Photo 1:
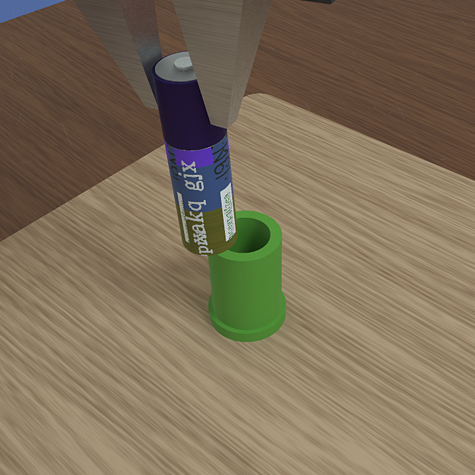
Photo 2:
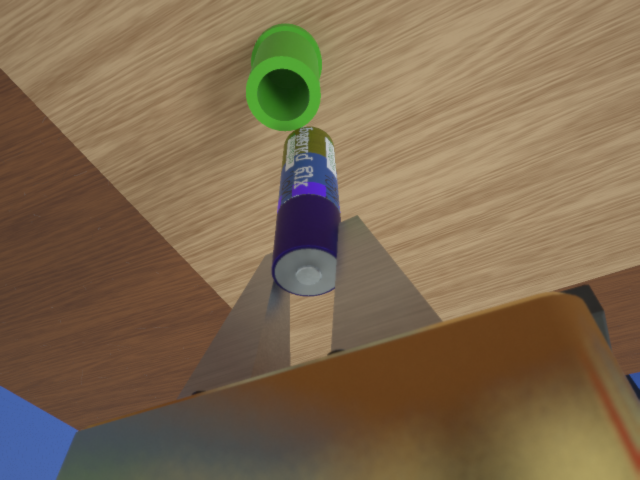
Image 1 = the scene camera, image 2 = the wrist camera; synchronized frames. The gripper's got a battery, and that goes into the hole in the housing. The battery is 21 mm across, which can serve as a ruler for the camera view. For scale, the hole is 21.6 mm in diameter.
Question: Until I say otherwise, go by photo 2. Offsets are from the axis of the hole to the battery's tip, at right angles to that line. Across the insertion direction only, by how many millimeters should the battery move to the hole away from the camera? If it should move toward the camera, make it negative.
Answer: -16.6 mm
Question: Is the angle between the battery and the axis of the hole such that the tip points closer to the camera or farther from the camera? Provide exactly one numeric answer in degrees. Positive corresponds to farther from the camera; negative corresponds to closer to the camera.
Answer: -2
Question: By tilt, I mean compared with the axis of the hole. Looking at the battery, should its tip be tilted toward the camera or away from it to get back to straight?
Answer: away
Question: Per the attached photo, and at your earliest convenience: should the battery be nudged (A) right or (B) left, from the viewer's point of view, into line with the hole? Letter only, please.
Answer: B
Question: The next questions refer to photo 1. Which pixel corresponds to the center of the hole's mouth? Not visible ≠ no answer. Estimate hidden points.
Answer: (244, 234)
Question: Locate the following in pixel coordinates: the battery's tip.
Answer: (209, 236)
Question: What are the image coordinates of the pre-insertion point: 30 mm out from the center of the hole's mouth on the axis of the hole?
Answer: (241, 175)
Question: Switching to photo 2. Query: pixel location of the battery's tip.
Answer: (309, 149)
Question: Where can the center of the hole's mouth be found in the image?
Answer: (283, 96)
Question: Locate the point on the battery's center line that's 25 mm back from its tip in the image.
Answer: (308, 183)
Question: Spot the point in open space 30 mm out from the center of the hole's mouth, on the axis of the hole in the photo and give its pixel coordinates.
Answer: (280, 126)
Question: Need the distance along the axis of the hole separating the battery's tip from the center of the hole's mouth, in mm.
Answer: 13.5
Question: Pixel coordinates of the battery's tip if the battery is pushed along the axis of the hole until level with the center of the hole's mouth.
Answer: (308, 135)
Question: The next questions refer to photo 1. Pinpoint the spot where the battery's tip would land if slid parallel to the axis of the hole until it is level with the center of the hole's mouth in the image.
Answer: (212, 262)
